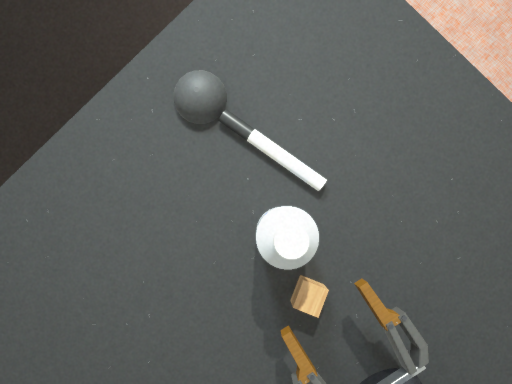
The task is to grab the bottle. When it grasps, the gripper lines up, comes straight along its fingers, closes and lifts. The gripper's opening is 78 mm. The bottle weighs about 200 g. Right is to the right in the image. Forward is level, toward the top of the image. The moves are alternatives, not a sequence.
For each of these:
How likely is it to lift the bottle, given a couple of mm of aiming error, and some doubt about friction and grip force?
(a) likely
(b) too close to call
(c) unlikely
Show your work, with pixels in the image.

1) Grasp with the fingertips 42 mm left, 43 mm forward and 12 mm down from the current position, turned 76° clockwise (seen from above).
Open fingertips: (251, 234) and (307, 287)
Their height above the table: 52 mm
Way in: clear.
The fingers overlap it by 6 mm from their tips.
They only catch its edge, so the first finger pushes it aside.
Answer: c

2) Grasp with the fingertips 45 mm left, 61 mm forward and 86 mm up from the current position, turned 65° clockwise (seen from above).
Open fingertips: (239, 226) and (326, 281)
Their height above the table: 151 mm
Way in: clear.
Between the pads: nothing. They close 5 mm to the side of it.
Answer: c

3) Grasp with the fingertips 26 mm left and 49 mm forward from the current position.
Open fingertips: (263, 277) and (329, 235)
Their height above the table: 65 mm
Way in: clear.
The fingers overlap it by 5 mm from their tips.
They only catch its edge, so the first finger pushes it aside.
Answer: c

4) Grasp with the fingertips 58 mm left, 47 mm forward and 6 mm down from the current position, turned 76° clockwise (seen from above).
Open fingertips: (235, 231) and (291, 285)
Their height above the table: 58 mm
Way in: clear.
Between the pads: nothing. They close 3 mm short of it.
Answer: c
